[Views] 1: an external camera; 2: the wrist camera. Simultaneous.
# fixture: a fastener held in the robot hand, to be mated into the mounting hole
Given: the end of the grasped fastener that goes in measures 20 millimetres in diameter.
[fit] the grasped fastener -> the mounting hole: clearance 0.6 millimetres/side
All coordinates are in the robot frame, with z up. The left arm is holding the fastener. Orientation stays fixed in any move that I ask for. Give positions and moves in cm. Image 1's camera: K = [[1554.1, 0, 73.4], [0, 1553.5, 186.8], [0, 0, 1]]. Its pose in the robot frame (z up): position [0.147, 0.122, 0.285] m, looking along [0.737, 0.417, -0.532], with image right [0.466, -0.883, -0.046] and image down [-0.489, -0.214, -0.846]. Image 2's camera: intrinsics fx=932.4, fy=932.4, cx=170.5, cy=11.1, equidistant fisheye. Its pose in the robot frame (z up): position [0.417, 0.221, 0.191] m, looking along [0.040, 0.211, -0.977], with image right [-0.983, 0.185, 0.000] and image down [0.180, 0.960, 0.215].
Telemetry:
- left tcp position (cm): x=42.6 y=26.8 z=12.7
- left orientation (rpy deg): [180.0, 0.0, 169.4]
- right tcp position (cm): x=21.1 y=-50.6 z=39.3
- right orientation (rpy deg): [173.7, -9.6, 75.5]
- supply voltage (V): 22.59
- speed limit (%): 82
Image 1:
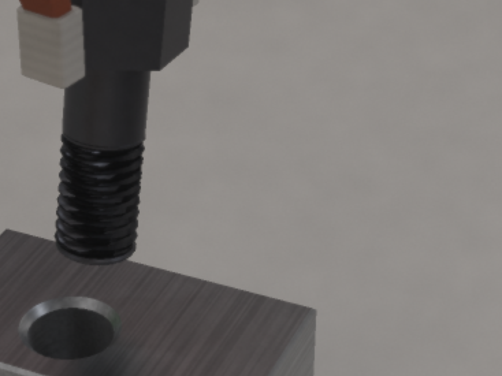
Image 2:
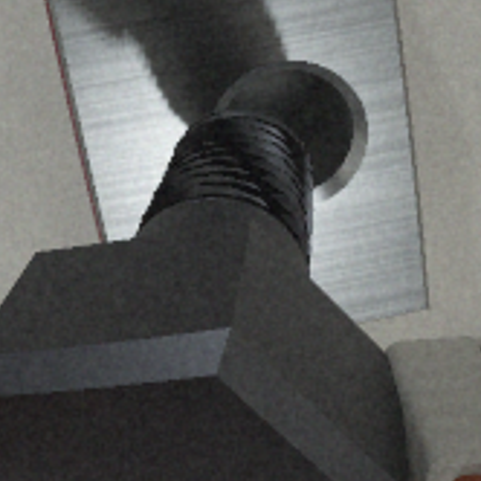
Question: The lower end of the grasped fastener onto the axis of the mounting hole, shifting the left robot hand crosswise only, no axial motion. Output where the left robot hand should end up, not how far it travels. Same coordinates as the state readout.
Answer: x=41.8 y=27.1 z=12.7
